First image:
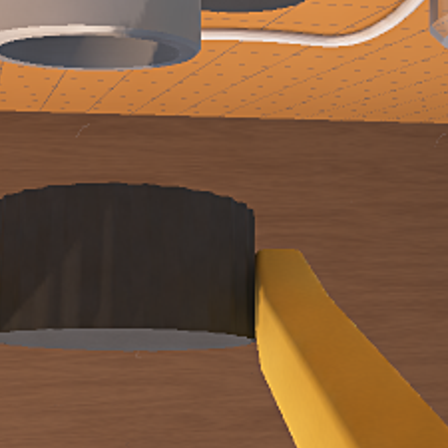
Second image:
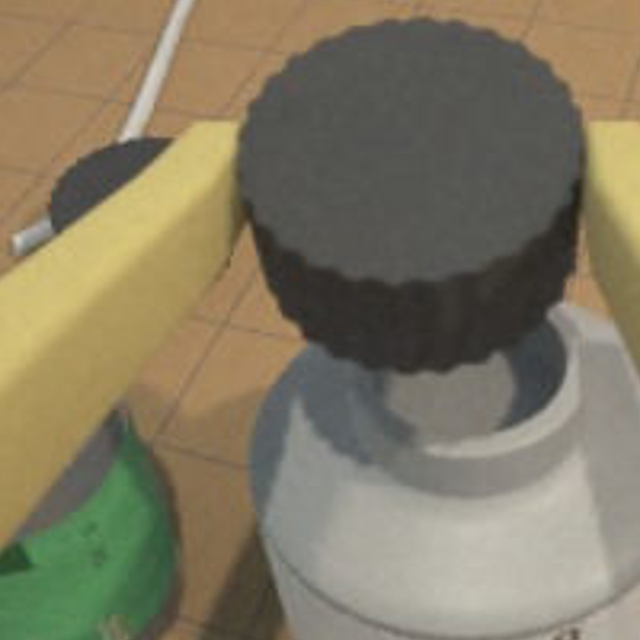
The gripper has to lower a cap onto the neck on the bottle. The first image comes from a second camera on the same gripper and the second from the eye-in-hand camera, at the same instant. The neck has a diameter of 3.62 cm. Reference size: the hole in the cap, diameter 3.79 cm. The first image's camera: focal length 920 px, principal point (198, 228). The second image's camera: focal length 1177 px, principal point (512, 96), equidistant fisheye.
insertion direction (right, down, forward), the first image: [0.00, -1.00, -0.01]
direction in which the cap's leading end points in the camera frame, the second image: [-0.01, 0.69, 0.73]
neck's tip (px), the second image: (467, 359)
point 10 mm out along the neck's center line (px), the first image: (89, 115)
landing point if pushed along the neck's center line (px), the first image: (123, 50)
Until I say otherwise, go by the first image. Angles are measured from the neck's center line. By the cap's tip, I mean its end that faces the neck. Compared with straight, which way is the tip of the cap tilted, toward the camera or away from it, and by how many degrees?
Away from the camera, 12°
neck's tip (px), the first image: (89, 53)
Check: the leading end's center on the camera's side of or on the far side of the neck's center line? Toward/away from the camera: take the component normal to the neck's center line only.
camera's side
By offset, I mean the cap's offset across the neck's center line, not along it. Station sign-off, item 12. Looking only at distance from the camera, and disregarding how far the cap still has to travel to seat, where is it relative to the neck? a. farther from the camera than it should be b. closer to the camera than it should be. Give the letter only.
b
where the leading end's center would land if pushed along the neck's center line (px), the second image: (428, 371)
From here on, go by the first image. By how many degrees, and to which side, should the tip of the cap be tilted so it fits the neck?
2° to the left
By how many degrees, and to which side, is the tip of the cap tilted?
2° to the right
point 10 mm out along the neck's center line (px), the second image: (465, 311)
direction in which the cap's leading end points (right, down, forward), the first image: [0.01, -0.98, 0.20]
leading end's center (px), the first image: (123, 215)
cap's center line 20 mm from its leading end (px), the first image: (120, 341)
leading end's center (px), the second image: (418, 237)
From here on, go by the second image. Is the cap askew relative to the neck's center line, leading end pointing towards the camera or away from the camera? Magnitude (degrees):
away, 12 degrees
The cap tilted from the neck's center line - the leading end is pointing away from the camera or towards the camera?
away
